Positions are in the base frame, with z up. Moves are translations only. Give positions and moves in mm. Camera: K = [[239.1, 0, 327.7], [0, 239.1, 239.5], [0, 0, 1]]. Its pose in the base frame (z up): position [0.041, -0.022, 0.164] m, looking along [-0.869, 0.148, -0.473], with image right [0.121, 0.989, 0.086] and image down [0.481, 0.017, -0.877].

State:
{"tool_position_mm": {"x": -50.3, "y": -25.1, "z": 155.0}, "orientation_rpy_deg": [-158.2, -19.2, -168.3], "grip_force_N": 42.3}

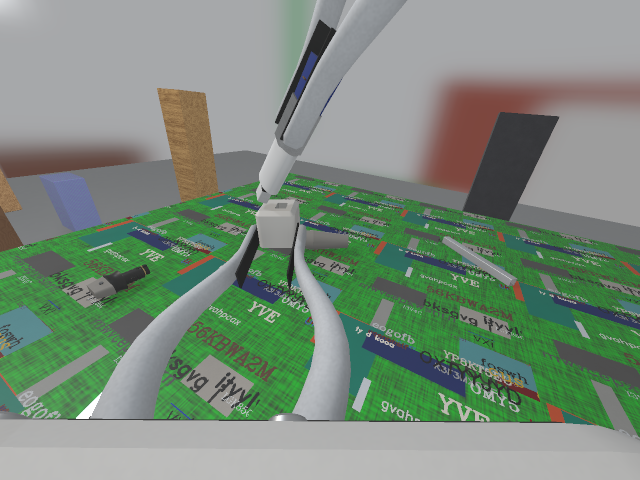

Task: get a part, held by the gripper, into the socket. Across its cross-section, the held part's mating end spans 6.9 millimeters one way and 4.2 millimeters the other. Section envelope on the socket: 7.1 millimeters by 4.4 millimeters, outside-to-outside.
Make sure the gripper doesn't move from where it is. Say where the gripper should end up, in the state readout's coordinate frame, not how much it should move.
{"x": -50.3, "y": -25.1, "z": 155.0}
